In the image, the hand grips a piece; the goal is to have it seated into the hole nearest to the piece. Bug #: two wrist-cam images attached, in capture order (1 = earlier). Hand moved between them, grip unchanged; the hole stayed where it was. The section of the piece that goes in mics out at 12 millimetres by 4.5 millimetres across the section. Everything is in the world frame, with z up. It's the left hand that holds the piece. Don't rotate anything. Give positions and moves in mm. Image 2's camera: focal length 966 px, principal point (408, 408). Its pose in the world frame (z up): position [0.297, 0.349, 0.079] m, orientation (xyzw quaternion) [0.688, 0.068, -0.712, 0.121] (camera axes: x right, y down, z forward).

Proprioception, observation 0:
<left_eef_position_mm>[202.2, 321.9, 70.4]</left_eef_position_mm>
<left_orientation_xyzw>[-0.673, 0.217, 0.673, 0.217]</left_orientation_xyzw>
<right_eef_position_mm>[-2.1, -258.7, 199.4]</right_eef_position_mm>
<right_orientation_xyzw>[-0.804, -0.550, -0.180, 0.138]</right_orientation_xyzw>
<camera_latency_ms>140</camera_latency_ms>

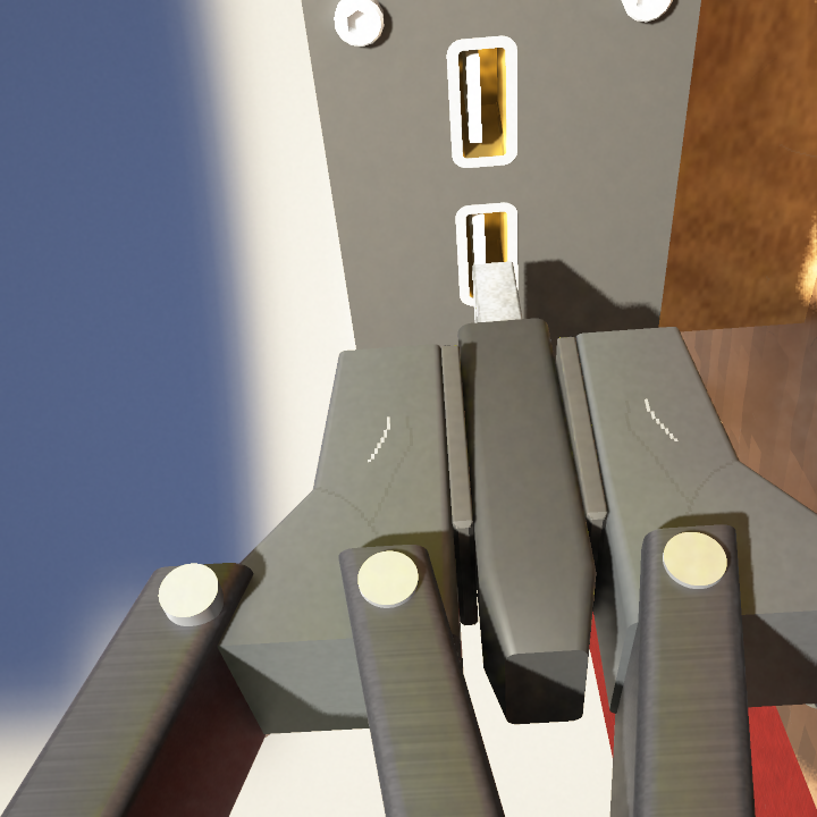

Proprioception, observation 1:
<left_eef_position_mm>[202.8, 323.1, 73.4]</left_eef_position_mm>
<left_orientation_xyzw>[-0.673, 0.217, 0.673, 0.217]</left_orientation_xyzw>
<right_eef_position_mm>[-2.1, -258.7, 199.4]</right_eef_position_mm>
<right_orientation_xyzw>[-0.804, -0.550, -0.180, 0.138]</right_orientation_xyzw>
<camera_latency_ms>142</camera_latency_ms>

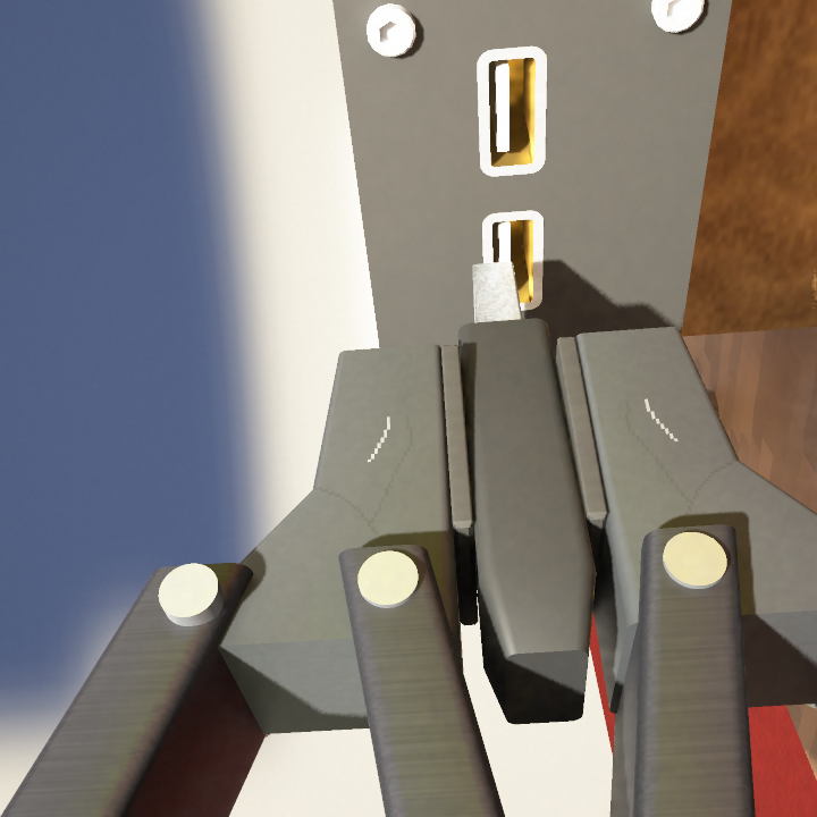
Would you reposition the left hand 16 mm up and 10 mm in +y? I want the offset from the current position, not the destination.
[0.0, 10.0, 16.0]
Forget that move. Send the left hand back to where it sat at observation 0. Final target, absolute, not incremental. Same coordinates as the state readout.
[202.2, 321.9, 70.4]
